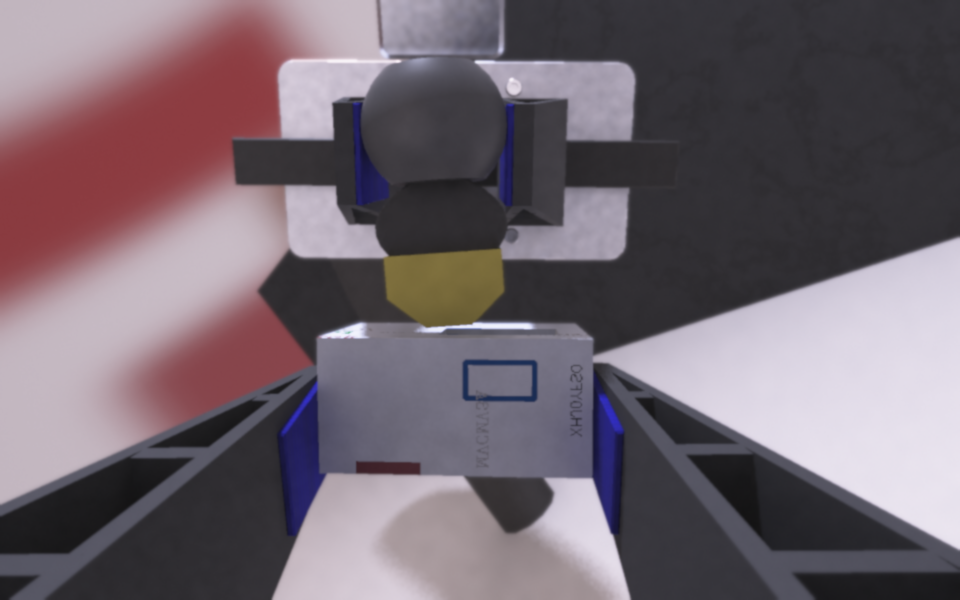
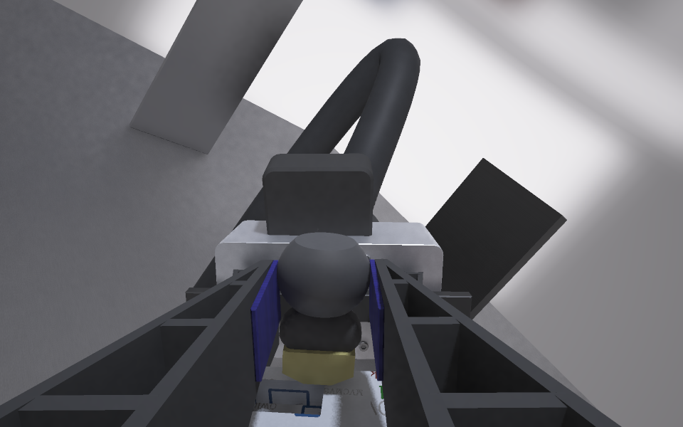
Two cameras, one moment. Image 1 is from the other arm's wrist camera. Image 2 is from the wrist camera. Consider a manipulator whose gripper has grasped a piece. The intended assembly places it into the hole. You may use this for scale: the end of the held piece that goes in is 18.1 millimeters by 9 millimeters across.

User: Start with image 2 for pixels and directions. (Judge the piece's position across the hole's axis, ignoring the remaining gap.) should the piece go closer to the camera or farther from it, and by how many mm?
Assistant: closer to the camera, 2.9 mm
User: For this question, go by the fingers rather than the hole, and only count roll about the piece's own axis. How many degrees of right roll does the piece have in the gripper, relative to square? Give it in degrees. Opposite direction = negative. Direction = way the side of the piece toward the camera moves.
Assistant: 0
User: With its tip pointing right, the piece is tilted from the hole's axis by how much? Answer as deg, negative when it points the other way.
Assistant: -4
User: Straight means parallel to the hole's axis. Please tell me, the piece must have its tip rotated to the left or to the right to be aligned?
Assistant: To the right.
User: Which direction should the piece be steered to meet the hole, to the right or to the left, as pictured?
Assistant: It should be steered to the left.
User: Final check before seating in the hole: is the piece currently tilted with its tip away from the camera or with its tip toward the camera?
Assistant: It is tilted with its tip 3° toward the camera.
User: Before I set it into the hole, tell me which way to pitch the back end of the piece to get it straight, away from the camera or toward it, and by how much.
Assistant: Toward the camera by 3°
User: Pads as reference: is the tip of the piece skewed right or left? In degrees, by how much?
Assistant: 4° left
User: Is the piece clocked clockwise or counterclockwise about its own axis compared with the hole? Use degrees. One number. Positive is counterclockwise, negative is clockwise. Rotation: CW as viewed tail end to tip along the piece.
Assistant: 4
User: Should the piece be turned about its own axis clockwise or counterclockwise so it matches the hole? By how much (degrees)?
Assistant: 4° clockwise
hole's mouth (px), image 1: (499, 331)
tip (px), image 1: (449, 324)
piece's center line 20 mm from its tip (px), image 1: (440, 200)
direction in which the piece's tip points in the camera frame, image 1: [0.07, 0.99, 0.12]
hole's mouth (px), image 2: (285, 395)
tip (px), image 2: (317, 379)
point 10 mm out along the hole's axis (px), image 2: (283, 366)
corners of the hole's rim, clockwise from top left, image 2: (253, 378), (325, 382), (320, 414), (242, 410)
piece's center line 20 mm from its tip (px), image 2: (321, 315)
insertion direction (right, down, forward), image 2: [0.00, 0.92, 0.39]
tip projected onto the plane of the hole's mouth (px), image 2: (318, 384)
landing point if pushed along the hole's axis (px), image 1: (449, 334)
